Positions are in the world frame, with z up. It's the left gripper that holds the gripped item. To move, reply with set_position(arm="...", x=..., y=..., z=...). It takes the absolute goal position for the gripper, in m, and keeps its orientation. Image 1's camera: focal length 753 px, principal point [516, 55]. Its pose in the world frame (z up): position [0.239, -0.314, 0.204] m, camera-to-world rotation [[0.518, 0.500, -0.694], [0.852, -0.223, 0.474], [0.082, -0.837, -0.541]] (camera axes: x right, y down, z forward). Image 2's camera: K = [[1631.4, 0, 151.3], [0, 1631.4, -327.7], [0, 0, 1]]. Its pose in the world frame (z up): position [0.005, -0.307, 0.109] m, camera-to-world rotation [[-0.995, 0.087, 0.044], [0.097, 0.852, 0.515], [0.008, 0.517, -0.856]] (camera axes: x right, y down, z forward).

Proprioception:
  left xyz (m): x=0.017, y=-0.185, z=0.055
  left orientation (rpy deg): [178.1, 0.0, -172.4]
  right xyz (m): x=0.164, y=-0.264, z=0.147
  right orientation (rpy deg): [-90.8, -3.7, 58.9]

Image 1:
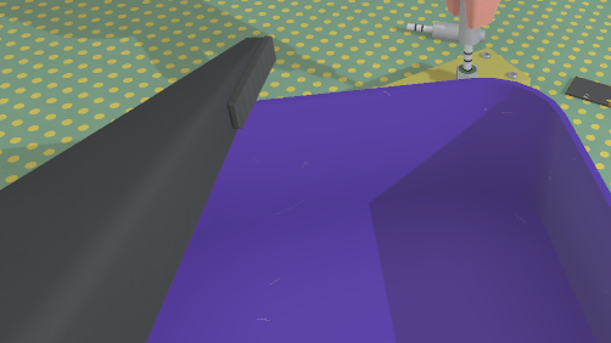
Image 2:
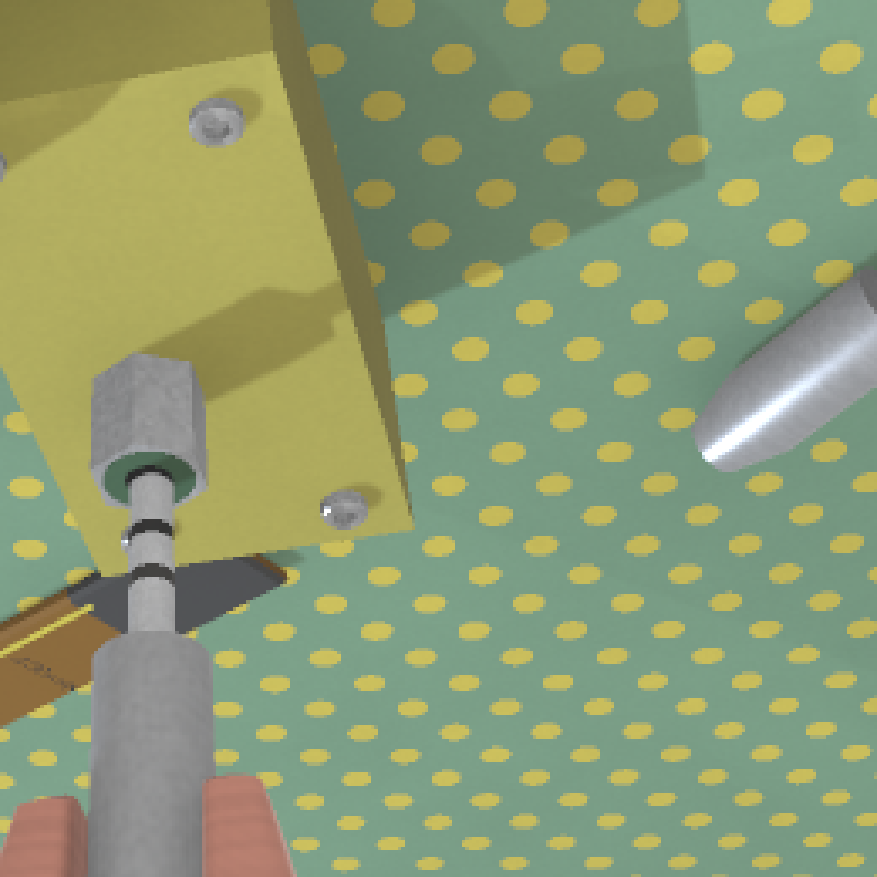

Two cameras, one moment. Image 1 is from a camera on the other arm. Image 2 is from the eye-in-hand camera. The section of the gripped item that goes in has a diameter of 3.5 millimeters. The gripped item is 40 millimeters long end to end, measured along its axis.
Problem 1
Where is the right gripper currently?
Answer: x=0.164, y=-0.264, z=0.147
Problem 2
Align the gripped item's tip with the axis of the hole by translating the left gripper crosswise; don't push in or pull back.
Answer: set_position(arm="left", x=0.017, y=-0.185, z=0.055)
